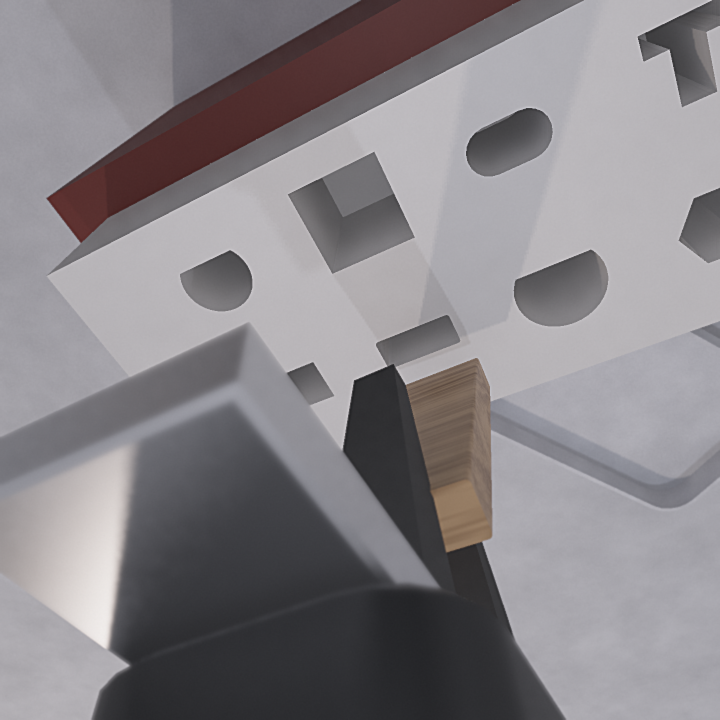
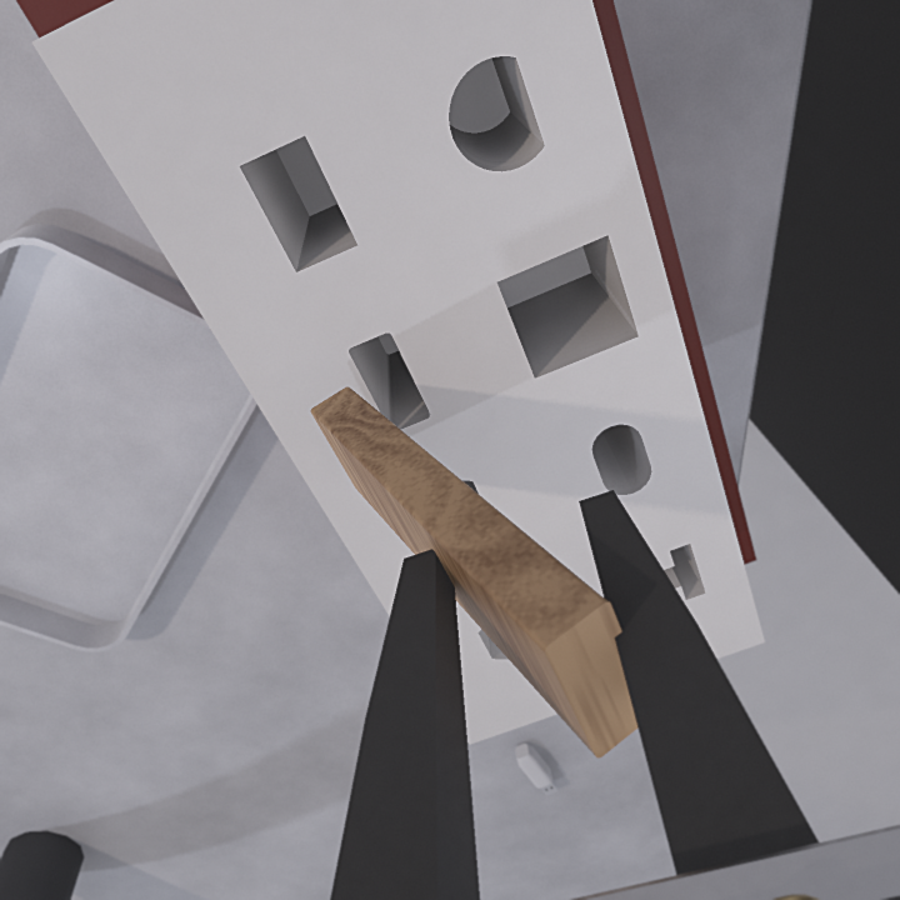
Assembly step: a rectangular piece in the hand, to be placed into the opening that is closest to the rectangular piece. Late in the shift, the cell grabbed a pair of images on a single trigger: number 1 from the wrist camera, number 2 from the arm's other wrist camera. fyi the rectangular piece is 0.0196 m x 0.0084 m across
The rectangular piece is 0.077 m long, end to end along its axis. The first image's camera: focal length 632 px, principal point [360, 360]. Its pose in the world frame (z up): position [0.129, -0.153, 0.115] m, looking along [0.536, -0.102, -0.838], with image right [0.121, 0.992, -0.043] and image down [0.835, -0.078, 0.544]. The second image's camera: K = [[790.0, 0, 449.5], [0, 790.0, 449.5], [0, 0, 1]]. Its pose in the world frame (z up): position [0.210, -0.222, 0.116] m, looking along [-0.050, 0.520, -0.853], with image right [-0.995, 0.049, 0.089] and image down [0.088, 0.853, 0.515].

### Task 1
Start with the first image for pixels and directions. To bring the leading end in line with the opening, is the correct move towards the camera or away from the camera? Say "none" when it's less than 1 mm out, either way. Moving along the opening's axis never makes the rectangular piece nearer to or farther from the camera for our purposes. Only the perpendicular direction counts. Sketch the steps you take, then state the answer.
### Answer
The first image: leading end at [446, 387], opening at [417, 342]
The second image: leading end at [353, 439], opening at [390, 384]
Let g be the gap along the axis, d the offset away from the first image's camera, and s the offset to the right in the first image
s ≈ 6.1 mm
In the first image it looks 11.4 mm out along the axis: 0.52 g + 0.85 d - 0.03 s = 11.4
In the second image it looks -7.6 mm across the axis (right is positive): -1.0 d + 0.06 s = -7.6
Solving: g = 9.3 mm, d = 8.0 mm
So: towards

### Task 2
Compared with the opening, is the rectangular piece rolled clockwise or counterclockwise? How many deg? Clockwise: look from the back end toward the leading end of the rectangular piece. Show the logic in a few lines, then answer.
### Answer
Across its leading end, its midline runs from [409, 400] to [484, 373]
Matched to the opening, that would run from [409, 400] to [484, 373]
So it's rolled about 0°
So: 0°

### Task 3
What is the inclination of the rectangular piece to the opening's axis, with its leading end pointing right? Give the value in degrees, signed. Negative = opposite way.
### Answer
6

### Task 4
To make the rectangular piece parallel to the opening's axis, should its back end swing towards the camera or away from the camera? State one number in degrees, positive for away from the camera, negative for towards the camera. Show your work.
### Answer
Leading end at [446, 387]
50 mm back along its center line: [428, 458]
If it were straight, that would be at [466, 549]
The difference has a component of 76.6 px towards the camera
At about 4.1 px/mm, that's 76.6 / 4.1 = 18.7 mm
Its back end leans asin(18.7 / 50) = 22° that way, so its leading end points away from the camera
So: 22

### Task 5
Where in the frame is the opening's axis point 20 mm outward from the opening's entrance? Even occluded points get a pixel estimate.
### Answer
[420, 388]

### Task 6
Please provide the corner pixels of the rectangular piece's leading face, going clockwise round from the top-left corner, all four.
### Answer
[403, 385], [477, 357], [491, 388], [416, 416]

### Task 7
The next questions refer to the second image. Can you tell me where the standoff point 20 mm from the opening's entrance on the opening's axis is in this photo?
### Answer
[393, 436]

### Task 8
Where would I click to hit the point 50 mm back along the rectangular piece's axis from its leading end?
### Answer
[481, 565]

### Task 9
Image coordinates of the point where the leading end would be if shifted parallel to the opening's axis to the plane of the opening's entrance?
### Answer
[353, 415]

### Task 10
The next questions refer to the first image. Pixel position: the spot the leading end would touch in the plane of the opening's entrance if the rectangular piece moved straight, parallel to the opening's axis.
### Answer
[444, 366]

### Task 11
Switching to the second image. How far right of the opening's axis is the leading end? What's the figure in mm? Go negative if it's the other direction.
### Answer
-7.2

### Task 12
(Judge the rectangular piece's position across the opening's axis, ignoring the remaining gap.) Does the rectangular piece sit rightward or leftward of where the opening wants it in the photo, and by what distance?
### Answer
Leftward, 7.2 mm

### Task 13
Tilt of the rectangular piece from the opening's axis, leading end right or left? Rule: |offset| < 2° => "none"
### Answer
left
